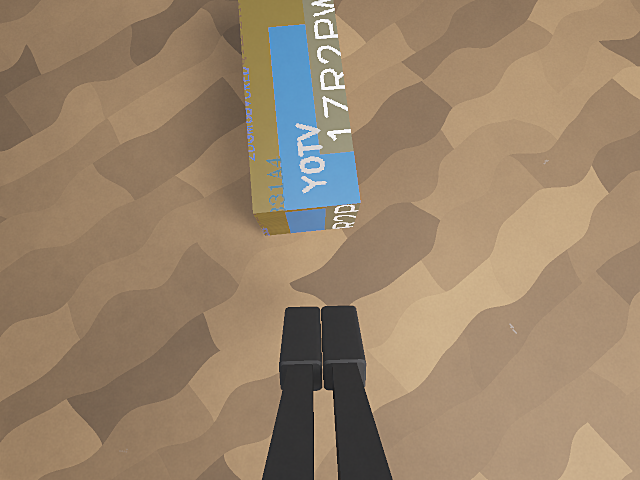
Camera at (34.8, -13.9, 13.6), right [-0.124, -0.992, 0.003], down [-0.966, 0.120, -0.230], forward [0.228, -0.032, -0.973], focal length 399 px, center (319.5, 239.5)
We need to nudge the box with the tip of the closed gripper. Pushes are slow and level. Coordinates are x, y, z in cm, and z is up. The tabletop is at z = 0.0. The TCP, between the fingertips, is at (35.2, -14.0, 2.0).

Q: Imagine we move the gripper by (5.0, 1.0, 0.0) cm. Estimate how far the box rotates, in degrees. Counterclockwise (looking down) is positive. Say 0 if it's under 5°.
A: -9
